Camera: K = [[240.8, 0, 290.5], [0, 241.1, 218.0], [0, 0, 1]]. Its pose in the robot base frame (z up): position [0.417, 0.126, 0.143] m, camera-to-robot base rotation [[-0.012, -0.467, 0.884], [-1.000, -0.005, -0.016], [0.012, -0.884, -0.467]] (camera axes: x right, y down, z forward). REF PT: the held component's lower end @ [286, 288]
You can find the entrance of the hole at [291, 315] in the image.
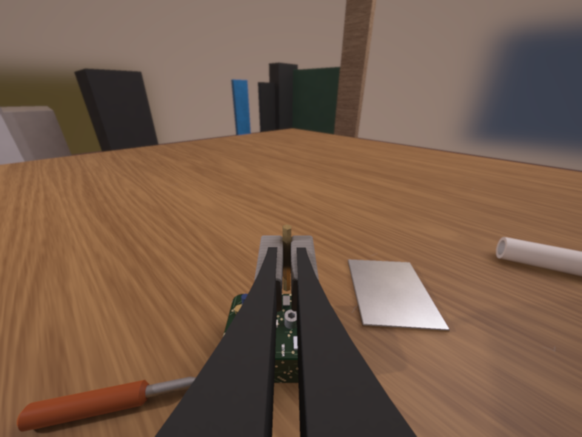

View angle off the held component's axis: 44 degrees
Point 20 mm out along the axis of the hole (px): [292, 289]
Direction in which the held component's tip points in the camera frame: [-0.01, 0.87, 0.50]
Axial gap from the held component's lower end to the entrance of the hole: 22 mm
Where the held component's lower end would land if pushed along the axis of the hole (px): [286, 317]
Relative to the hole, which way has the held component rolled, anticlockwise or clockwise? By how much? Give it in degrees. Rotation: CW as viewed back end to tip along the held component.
Hard to tell from this view: somewhere between 29 degrees clockwise and 7 degrees anticlockwise. A closer look or another angle would help.
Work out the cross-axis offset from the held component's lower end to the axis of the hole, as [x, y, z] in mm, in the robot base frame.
[1.5, -2.9, 0.0]
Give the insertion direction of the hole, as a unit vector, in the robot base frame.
[0.00, 0.00, -1.00]
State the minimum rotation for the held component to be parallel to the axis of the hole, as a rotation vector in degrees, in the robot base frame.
[0, 2, 0]
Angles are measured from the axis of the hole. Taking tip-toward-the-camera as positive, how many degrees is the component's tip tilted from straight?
-2 degrees
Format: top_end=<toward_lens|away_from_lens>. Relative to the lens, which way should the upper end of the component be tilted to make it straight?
top_end=away_from_lens
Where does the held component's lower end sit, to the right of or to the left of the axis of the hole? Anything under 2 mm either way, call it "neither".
Left
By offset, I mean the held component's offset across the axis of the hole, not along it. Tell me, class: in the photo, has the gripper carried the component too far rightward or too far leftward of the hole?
It has carried it too far leftward.
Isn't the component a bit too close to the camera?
Yes
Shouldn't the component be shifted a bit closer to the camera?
No
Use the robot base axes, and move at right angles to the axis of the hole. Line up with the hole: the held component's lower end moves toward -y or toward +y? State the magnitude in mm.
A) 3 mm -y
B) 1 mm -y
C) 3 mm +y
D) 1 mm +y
A
